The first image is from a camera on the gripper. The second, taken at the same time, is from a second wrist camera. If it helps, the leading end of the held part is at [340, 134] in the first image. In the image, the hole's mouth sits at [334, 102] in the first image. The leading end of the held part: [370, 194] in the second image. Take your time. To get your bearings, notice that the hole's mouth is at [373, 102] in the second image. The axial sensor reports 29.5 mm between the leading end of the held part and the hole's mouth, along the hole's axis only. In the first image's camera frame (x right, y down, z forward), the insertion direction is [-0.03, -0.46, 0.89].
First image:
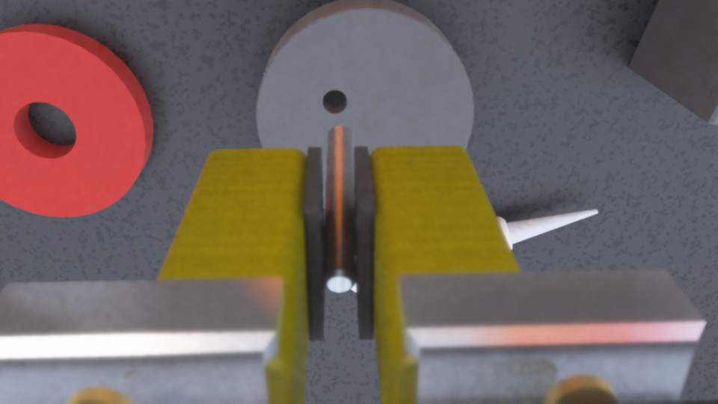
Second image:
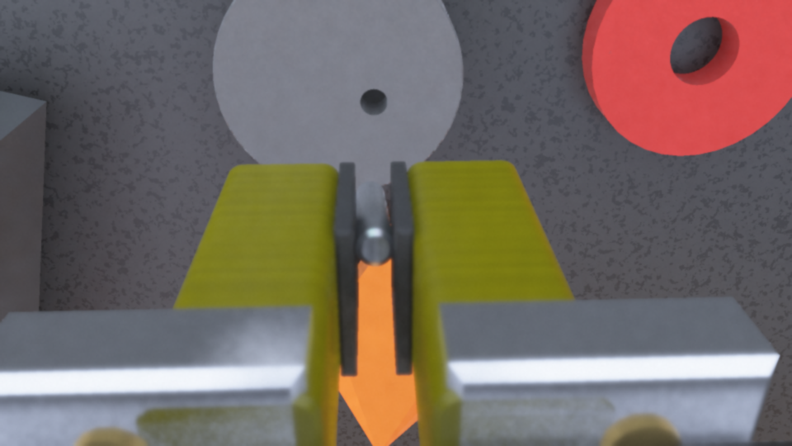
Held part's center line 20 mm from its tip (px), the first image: [339, 219]
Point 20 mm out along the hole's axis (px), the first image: [335, 138]
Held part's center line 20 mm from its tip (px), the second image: [373, 224]
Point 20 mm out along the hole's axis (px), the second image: [375, 143]
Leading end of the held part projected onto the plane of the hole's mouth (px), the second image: [369, 125]
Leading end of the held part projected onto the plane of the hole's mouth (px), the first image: [338, 80]

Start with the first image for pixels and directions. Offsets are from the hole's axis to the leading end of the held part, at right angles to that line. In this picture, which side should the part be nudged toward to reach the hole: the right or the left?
It should be nudged toward the left.

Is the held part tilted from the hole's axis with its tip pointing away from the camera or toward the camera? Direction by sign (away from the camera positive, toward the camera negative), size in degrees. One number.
-15

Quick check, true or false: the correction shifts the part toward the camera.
False

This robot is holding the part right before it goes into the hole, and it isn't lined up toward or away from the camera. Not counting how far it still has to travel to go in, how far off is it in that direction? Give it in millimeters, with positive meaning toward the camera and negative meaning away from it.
+4.5 mm
